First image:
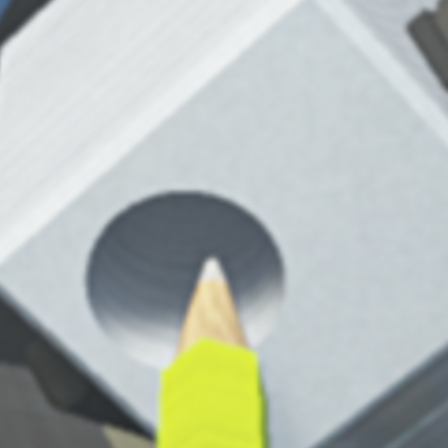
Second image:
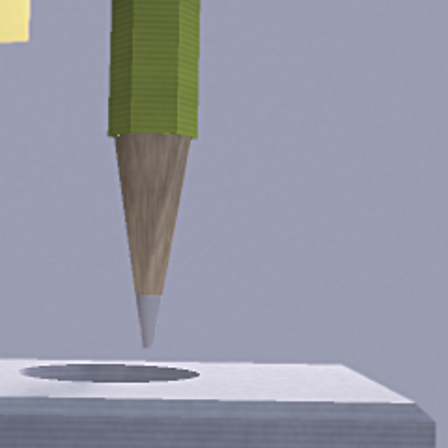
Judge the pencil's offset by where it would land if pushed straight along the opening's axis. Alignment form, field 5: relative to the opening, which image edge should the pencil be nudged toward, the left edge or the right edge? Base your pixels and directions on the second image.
Left edge
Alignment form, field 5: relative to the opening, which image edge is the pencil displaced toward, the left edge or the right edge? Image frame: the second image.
Right edge
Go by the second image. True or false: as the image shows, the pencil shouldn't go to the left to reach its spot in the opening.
False
